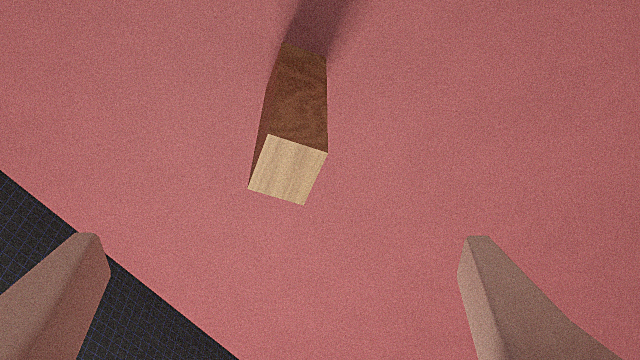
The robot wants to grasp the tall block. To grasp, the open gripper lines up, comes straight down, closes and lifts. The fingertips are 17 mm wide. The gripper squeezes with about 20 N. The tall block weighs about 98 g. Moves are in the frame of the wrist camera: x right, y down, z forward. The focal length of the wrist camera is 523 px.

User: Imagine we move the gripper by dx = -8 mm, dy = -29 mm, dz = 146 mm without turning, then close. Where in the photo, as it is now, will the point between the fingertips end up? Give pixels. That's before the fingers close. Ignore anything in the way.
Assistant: [287, 165]

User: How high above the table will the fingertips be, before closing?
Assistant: 120 mm

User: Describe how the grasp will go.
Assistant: It's held firmly, and lifts cleanly.
